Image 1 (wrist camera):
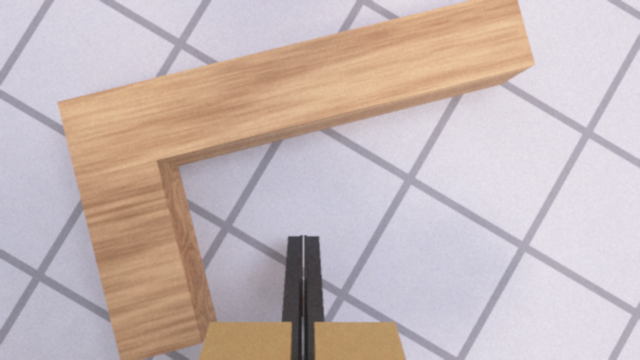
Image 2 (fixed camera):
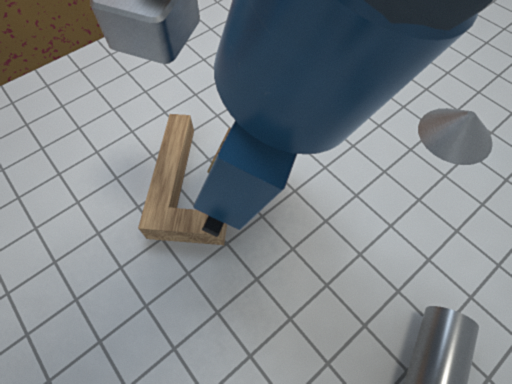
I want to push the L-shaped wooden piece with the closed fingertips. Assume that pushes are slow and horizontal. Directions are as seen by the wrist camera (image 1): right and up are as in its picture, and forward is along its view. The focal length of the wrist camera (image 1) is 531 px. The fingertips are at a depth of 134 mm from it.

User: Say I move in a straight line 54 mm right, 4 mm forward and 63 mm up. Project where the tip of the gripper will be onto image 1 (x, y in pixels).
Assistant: (512, 34)

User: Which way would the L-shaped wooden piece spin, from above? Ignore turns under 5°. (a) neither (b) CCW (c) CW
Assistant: b

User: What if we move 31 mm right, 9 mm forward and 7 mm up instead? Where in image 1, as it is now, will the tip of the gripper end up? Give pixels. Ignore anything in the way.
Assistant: (417, 247)
